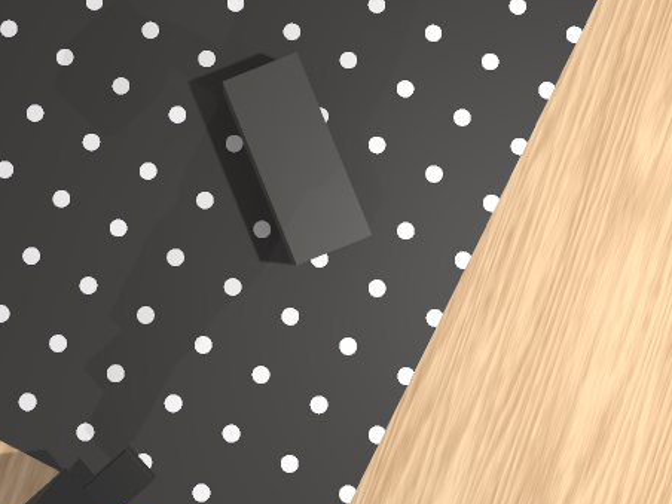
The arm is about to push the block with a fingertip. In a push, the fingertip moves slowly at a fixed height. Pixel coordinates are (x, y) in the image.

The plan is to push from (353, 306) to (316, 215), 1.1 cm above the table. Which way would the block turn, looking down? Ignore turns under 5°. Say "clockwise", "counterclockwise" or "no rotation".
no rotation
